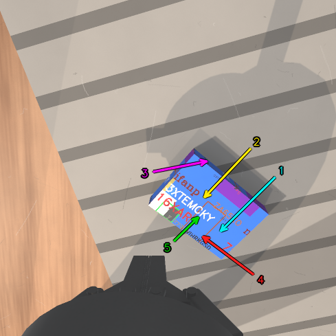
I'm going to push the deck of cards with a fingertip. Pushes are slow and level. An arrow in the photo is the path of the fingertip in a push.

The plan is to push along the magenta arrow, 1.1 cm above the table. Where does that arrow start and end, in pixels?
From (153, 171) to (206, 161)

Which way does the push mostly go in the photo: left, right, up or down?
right

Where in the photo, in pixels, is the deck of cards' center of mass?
(208, 205)

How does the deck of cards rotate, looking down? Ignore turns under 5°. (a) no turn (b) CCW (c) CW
c
